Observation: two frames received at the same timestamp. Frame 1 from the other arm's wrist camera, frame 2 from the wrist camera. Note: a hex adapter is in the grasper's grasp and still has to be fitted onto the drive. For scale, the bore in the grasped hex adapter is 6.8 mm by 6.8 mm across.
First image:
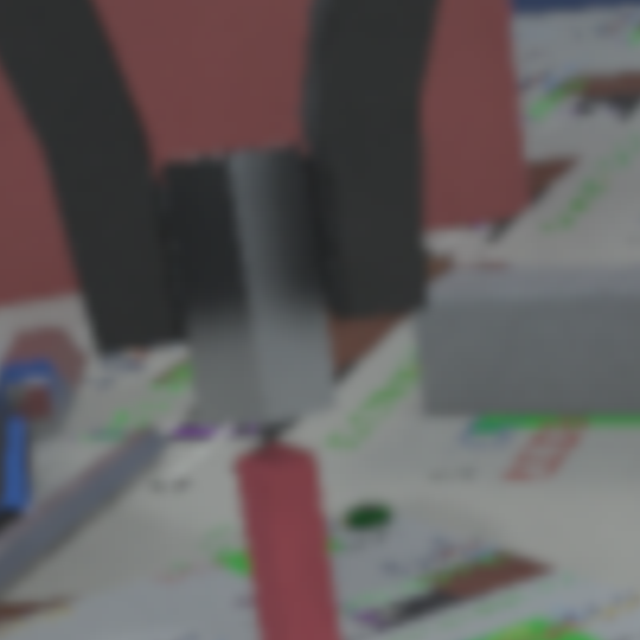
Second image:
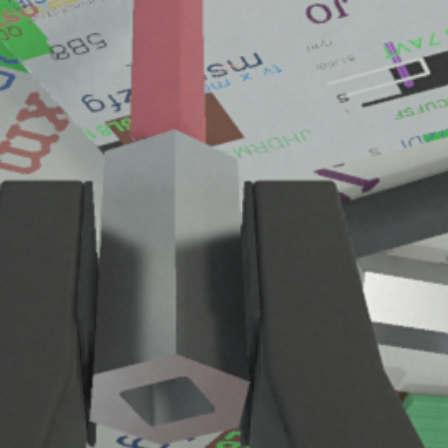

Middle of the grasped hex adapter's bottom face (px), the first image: [269, 413]
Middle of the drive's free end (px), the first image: [274, 450]
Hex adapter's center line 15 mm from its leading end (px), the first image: [247, 261]
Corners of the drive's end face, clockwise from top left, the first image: [237, 452], [283, 439], [310, 448], [264, 462]
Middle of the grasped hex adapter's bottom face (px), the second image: [168, 177]
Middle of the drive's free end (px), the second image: [167, 147]
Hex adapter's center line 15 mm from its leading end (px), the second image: [168, 299]
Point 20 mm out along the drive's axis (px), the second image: [167, 319]
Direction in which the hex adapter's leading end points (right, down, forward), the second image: [0.00, -0.69, 0.72]
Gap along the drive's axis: 3.9 mm
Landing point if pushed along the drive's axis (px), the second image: [168, 147]
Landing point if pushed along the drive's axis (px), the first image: [274, 450]

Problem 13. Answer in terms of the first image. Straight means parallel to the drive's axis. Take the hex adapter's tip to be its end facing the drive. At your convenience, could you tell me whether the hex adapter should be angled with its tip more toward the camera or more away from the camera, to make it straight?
Away

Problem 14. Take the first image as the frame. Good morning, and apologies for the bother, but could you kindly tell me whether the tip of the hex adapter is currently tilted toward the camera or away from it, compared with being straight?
Toward

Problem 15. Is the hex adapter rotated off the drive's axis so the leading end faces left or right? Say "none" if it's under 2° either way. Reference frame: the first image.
none
